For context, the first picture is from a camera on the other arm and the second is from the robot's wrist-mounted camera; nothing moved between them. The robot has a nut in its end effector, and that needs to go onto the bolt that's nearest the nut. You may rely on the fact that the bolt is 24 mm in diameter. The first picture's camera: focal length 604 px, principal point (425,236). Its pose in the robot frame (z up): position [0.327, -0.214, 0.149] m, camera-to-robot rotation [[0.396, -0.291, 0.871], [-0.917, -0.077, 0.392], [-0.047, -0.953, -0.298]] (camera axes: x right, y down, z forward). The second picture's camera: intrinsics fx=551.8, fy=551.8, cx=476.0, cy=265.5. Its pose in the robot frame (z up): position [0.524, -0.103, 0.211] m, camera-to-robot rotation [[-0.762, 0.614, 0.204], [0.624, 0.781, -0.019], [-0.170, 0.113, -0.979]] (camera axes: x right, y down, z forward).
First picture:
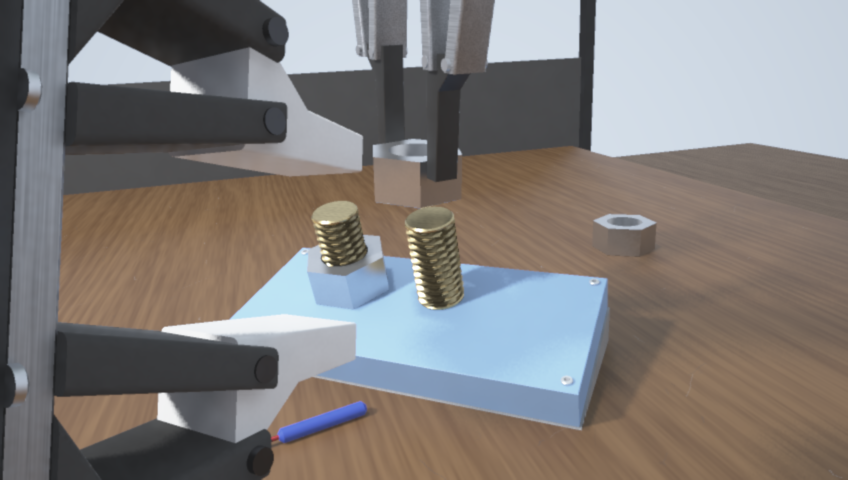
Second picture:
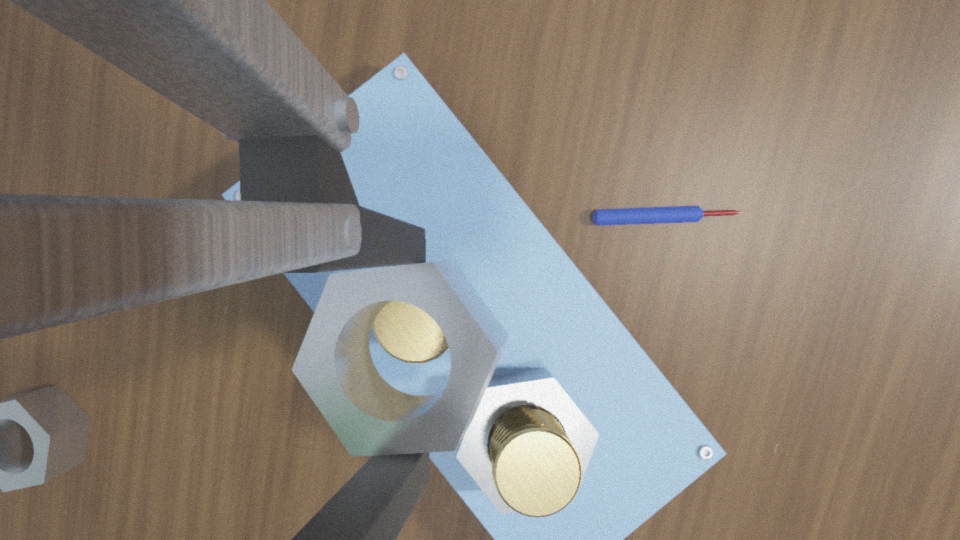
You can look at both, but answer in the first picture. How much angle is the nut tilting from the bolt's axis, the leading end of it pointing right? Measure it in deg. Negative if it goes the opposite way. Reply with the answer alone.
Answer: -8

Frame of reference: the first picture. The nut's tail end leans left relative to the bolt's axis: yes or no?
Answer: No

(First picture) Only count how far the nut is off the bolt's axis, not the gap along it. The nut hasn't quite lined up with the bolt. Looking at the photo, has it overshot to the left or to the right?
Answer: It has overshot to the left.

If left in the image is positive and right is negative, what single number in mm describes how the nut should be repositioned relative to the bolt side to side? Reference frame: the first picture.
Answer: -4.0 mm

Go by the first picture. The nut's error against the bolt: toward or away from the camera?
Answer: Away

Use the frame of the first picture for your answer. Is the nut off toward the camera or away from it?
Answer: away

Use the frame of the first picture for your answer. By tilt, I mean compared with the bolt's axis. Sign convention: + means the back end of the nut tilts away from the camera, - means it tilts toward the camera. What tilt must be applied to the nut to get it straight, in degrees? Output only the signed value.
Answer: -8

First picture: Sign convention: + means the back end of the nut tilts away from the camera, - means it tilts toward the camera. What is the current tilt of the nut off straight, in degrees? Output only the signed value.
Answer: +8
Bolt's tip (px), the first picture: (429,217)
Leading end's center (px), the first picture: (416,193)
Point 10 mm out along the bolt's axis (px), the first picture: (426,198)
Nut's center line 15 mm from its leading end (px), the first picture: (416,161)
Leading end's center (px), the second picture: (418,344)
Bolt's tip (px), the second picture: (415,319)
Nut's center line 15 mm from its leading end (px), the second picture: (399,356)
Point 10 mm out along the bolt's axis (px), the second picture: (411,322)
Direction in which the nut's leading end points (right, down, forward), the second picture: [0.17, -0.03, 0.99]
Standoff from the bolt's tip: 1.15 cm
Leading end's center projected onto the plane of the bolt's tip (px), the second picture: (422,339)
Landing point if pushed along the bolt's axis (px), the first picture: (420,215)

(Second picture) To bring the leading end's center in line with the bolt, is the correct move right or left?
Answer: Left

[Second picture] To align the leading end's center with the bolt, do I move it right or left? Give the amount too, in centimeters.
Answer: 0.19 cm left

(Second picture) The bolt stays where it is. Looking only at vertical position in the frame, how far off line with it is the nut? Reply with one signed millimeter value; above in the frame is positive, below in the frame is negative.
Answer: -5.3 mm

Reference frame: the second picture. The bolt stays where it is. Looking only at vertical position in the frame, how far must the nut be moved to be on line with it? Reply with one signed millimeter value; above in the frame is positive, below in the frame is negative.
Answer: +5.3 mm
